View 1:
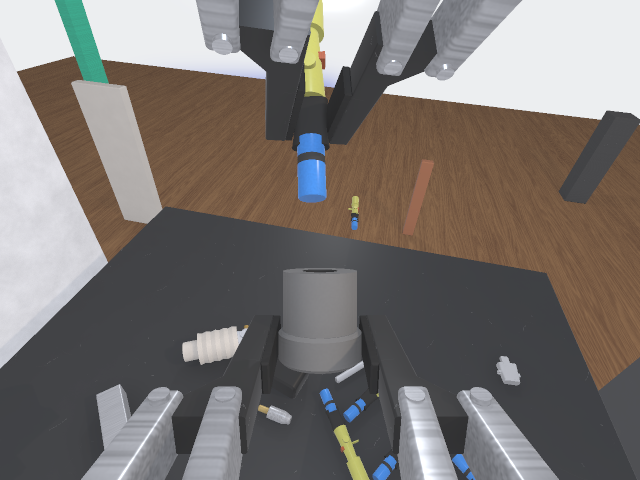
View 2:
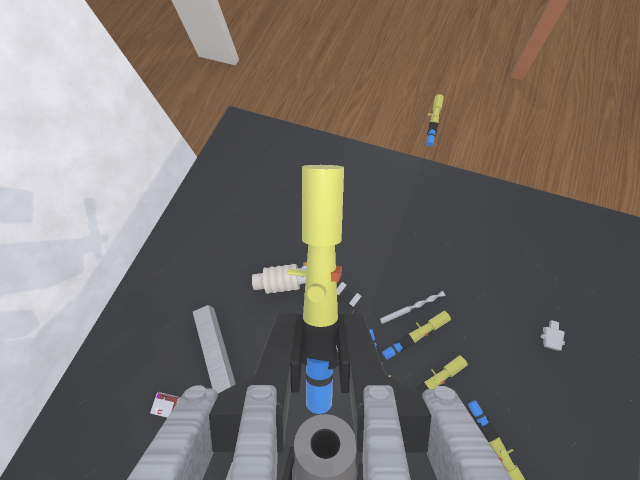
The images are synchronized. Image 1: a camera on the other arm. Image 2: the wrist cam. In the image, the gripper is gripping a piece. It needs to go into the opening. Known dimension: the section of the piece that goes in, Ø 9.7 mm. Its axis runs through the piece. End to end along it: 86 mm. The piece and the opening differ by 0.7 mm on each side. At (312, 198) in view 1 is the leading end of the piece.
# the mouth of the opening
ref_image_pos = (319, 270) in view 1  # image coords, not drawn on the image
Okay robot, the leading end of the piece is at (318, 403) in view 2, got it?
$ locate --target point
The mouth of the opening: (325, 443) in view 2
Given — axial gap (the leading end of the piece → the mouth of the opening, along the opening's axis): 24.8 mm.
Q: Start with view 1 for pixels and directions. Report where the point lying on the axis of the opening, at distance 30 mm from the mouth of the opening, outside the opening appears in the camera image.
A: (319, 183)

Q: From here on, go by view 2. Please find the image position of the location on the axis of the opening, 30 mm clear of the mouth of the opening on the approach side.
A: (326, 394)

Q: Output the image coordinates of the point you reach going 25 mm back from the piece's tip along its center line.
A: (319, 346)

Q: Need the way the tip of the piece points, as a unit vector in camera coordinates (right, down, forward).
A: [-0.01, 0.95, 0.31]

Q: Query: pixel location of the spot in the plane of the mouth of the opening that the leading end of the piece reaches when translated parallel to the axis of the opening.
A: (318, 443)

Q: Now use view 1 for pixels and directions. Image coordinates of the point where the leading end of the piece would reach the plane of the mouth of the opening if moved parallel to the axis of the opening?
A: (312, 270)

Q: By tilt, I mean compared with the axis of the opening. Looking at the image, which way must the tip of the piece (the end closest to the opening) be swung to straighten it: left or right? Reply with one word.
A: left

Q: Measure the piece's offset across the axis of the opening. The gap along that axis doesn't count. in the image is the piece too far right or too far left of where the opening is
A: too far left

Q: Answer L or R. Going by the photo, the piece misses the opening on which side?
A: L

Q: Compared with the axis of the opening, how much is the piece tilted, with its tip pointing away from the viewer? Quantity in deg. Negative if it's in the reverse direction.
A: -9.9

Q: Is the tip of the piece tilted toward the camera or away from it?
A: toward
